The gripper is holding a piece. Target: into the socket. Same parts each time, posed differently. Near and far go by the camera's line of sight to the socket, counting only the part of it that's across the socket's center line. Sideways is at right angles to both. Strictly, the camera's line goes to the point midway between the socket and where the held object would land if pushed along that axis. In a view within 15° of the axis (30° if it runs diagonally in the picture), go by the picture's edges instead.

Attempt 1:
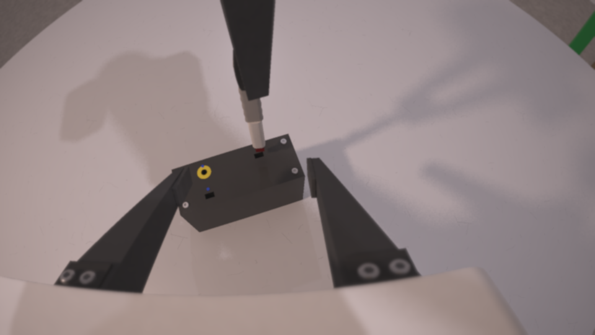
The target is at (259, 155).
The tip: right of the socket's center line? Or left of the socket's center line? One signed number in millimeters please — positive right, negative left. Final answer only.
1.4
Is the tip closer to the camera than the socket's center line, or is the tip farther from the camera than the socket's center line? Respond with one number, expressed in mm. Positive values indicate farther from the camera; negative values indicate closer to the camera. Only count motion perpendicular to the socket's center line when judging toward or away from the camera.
-0.5
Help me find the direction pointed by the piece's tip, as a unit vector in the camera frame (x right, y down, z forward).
[-0.02, 0.43, 0.90]
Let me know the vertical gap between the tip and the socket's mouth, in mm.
7.9

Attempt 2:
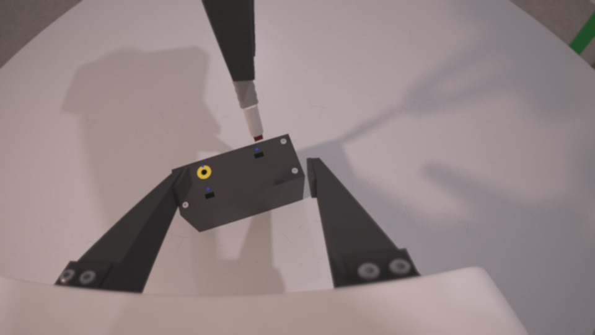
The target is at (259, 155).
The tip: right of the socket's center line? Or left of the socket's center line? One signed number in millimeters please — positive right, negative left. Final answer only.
1.7
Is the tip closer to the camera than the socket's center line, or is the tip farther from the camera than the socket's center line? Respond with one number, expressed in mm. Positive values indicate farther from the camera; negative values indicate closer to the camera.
2.3
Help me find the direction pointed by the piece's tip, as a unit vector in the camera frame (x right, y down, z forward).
[0.03, 0.44, 0.90]
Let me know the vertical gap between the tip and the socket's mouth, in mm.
18.0

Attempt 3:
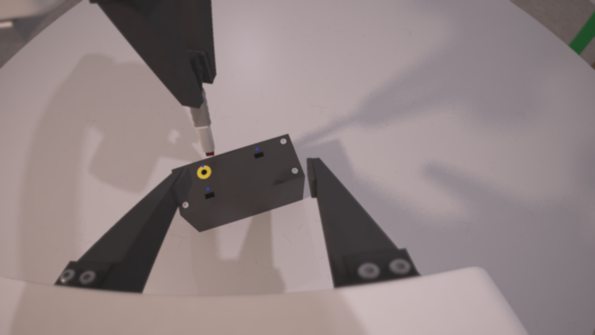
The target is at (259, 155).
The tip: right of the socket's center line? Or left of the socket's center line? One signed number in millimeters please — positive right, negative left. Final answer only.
-31.9
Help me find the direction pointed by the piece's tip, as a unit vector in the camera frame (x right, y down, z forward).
[-0.12, 0.45, 0.88]
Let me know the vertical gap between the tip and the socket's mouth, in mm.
4.1

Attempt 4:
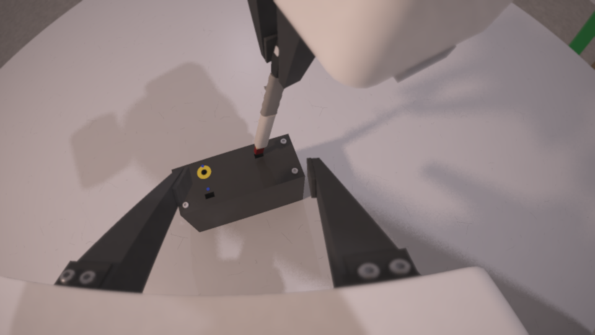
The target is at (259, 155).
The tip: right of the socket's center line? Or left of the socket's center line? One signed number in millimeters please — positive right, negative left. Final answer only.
0.0
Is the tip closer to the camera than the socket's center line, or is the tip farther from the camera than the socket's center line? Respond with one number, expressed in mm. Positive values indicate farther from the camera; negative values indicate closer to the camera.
0.1
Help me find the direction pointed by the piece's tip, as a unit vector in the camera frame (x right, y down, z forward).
[-0.26, 0.59, 0.76]
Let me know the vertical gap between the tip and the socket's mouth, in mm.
4.1

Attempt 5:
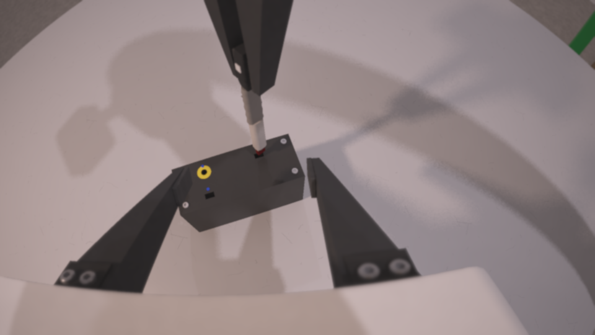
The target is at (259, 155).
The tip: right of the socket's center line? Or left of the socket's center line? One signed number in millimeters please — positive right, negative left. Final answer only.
1.6
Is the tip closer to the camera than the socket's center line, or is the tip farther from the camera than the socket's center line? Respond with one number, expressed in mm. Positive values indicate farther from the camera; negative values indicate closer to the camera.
0.3
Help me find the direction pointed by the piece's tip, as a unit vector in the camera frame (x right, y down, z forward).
[-0.02, 0.47, 0.88]
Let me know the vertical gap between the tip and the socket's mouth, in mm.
3.9
